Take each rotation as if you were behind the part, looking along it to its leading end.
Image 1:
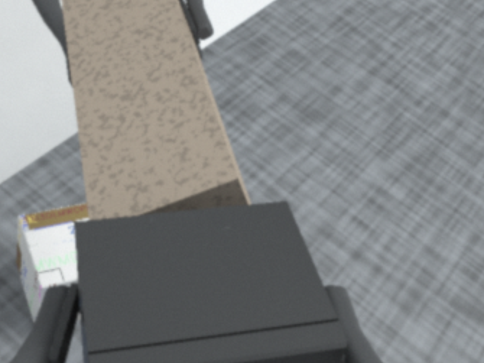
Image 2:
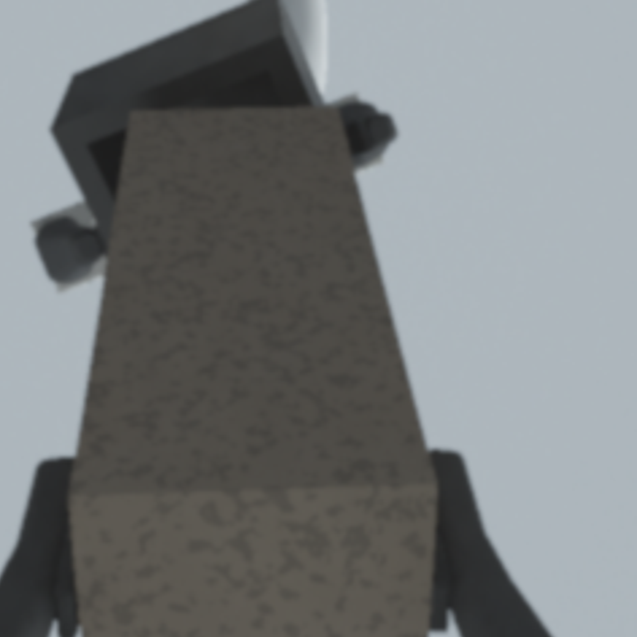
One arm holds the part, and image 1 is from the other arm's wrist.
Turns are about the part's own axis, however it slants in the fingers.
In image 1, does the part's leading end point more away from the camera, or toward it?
toward
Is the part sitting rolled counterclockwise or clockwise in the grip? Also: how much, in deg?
0°
